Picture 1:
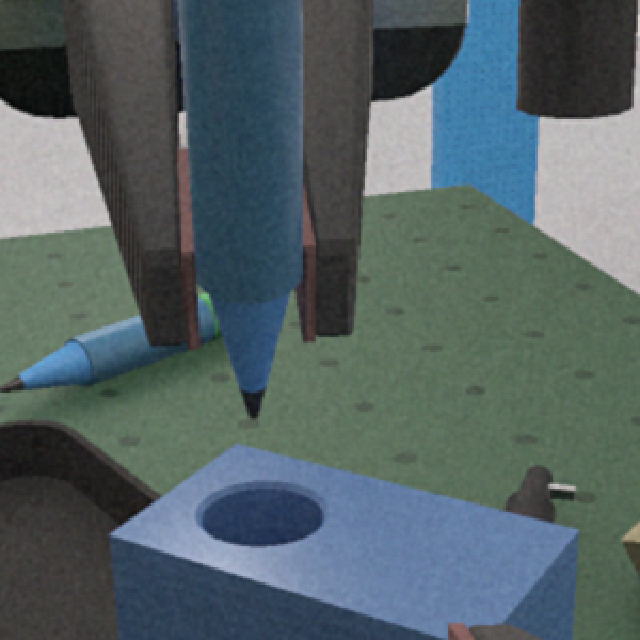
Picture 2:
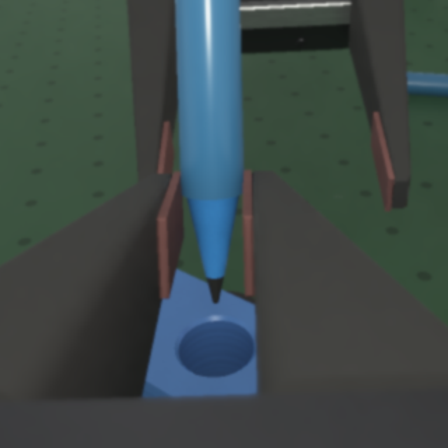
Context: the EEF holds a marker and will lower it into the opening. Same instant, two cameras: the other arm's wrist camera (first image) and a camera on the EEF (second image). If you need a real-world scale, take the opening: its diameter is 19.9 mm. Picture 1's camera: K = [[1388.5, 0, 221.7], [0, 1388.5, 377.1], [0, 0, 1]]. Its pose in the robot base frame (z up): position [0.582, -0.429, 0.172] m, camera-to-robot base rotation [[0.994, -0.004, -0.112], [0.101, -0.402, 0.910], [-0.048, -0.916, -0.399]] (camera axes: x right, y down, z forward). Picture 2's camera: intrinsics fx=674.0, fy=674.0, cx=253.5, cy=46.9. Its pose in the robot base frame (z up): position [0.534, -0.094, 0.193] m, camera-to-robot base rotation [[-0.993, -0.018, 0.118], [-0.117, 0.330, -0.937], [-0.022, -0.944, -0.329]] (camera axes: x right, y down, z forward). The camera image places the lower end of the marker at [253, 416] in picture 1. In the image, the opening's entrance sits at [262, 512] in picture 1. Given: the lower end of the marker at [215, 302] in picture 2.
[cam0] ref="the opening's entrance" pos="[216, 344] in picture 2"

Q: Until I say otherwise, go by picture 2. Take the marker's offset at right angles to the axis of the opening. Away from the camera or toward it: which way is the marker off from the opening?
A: toward
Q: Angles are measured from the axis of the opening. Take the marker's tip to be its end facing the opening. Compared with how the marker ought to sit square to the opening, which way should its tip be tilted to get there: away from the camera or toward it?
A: Away from the camera
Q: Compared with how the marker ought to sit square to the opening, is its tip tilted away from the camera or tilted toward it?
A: Toward it
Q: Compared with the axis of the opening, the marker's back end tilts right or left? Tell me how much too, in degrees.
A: 1° right
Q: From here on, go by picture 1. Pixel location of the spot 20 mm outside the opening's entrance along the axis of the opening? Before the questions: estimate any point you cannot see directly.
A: [257, 400]
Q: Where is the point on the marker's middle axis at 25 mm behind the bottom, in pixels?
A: [249, 289]
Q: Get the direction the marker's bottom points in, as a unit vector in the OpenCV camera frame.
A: [0.04, 0.77, 0.64]
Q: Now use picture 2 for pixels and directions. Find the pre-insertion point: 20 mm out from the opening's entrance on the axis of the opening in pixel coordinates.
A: [213, 281]
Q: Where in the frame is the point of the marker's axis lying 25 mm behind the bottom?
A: [213, 203]
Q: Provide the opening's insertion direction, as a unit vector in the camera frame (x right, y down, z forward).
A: [0.02, 0.94, 0.33]
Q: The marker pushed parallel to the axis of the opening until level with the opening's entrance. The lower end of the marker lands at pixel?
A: [218, 352]
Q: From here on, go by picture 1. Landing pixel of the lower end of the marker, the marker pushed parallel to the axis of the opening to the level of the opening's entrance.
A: [257, 504]
